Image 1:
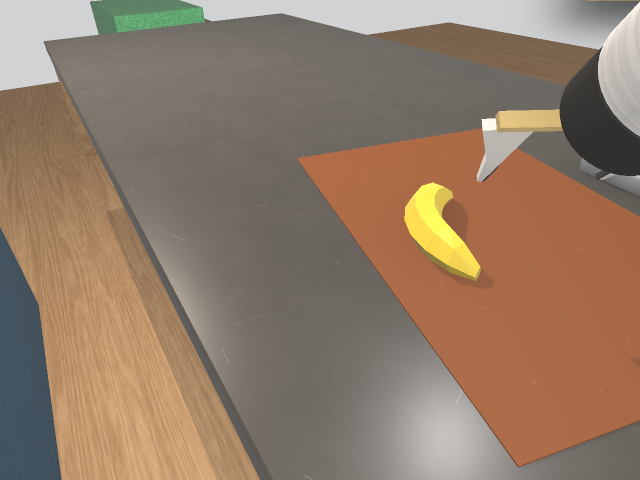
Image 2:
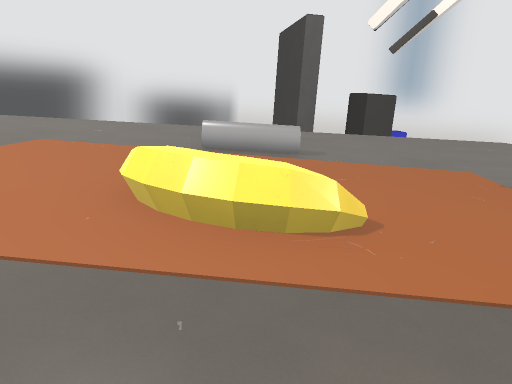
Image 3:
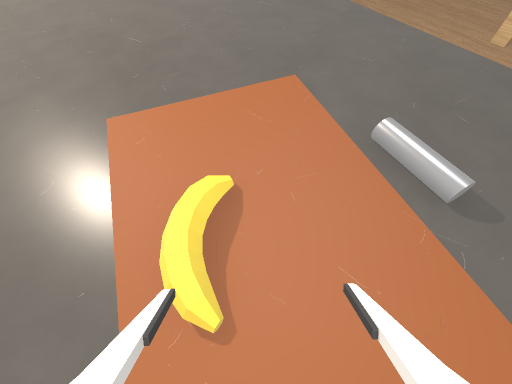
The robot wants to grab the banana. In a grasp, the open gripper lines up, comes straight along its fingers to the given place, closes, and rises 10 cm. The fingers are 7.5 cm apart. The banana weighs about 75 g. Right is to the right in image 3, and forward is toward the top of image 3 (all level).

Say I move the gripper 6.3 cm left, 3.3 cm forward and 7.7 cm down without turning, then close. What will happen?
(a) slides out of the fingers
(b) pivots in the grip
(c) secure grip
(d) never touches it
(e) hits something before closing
c
